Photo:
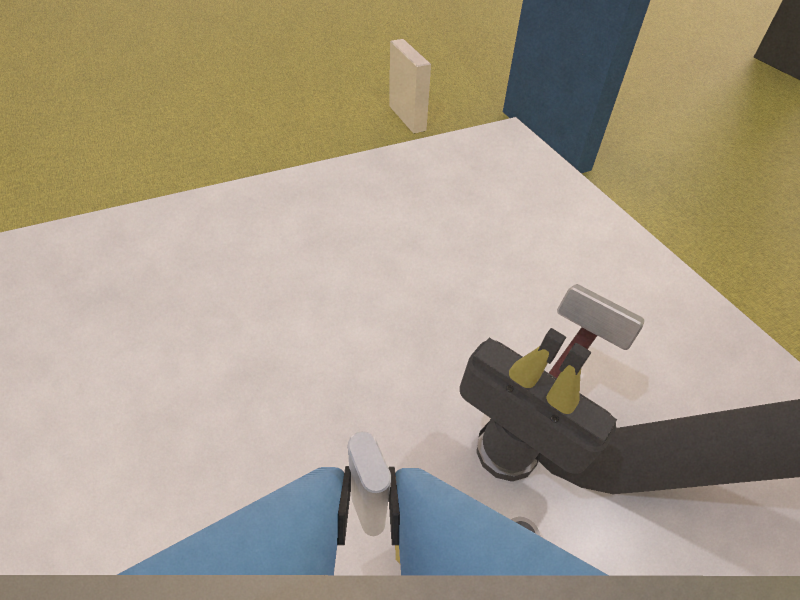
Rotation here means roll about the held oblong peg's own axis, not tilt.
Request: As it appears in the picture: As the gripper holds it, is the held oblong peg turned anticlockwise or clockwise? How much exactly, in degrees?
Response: 24 deg anticlockwise
